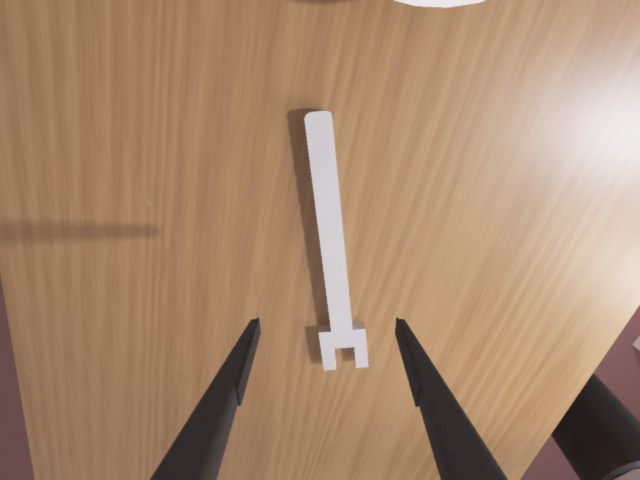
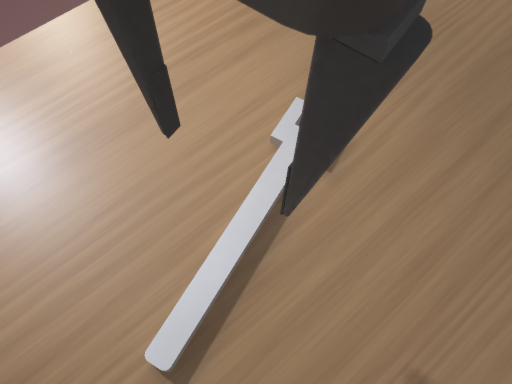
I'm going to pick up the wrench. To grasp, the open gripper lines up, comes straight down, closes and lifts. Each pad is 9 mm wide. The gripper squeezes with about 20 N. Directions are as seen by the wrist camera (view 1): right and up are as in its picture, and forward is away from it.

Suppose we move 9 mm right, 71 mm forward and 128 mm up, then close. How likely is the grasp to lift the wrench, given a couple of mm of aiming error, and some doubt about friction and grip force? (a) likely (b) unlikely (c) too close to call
b

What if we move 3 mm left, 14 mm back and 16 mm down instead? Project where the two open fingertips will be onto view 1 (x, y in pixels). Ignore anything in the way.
[246, 371] and [394, 372]
